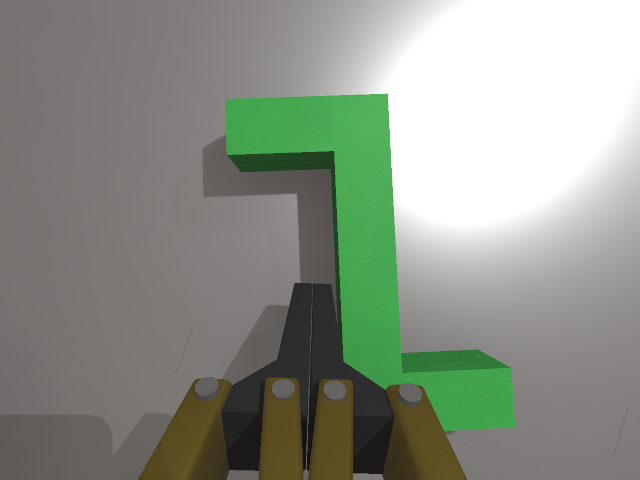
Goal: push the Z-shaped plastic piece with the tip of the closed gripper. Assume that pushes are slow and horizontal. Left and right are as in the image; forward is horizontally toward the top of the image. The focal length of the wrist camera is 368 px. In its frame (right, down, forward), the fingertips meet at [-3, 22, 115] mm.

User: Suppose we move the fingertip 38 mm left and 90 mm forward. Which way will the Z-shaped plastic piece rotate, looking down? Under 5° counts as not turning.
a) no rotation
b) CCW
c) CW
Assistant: c
